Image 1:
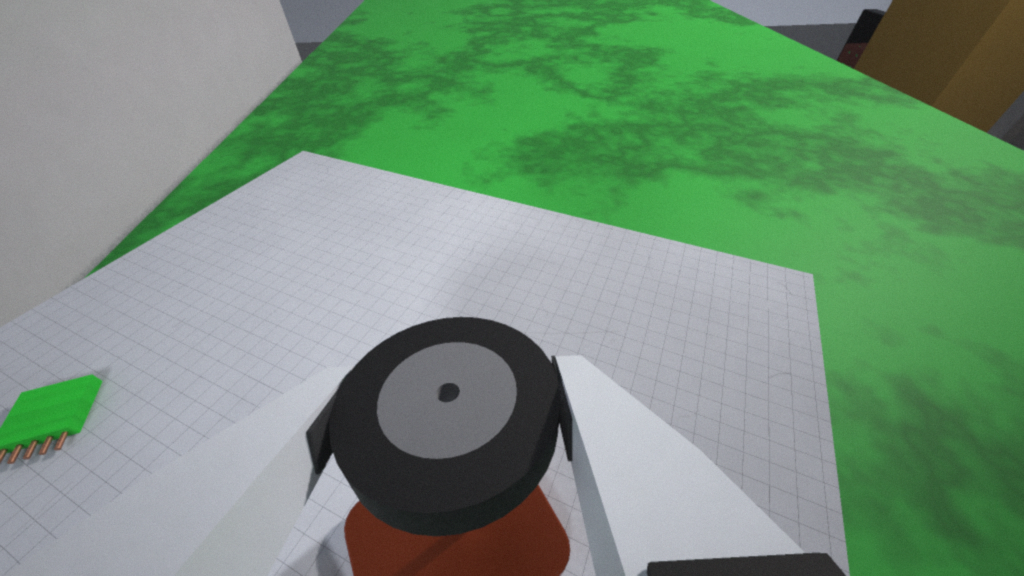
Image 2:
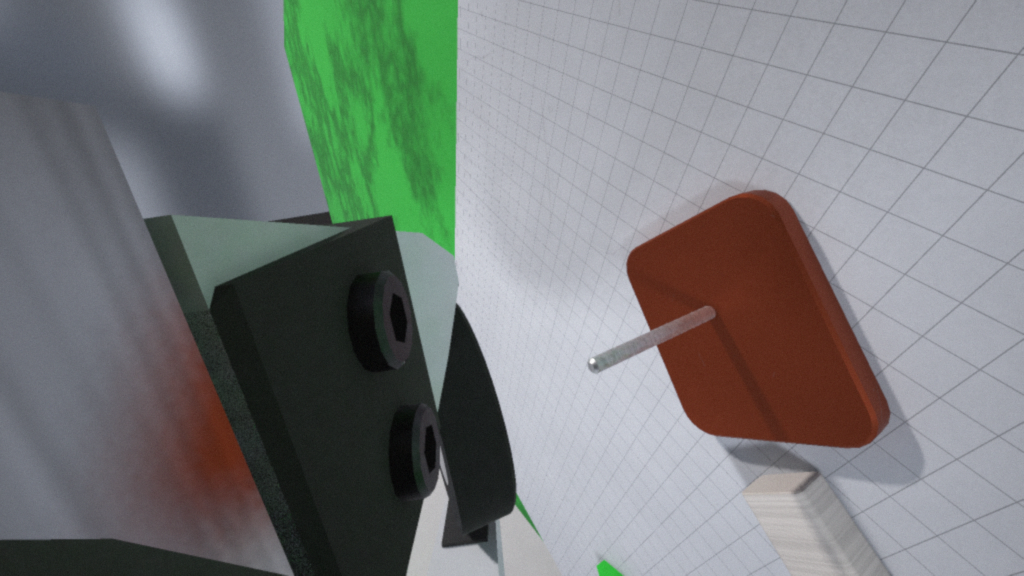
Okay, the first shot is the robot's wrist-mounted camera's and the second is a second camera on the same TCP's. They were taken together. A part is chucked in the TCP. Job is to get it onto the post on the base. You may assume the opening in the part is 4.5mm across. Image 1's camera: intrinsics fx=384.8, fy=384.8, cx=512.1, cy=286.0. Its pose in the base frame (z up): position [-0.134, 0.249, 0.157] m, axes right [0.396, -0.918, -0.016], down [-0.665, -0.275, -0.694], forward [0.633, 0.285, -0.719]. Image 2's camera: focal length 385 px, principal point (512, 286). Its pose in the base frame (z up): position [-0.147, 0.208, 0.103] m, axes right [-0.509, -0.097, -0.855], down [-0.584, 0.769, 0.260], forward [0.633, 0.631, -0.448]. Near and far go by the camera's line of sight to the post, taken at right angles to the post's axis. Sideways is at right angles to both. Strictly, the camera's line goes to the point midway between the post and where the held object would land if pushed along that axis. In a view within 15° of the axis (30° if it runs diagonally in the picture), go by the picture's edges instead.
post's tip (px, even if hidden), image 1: (453, 478)
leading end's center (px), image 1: (453, 421)
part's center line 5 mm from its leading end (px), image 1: (450, 406)
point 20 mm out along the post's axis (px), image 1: (441, 447)
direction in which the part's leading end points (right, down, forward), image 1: [0.03, 0.79, 0.61]
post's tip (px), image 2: (590, 367)
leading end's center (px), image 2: (475, 397)
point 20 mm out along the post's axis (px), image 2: (517, 401)
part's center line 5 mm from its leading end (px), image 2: (451, 406)
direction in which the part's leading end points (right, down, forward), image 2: [0.92, -0.23, 0.32]
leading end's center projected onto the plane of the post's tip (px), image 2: (584, 350)
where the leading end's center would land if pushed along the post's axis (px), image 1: (467, 470)

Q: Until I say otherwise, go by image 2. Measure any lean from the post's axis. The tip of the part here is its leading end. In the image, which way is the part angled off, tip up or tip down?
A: Tip down

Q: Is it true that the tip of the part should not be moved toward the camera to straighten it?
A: Yes

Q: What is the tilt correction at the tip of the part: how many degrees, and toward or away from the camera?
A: 7° away from the camera

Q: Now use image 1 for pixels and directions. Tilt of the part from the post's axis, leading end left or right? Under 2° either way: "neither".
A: left

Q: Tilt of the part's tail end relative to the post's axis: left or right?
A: right
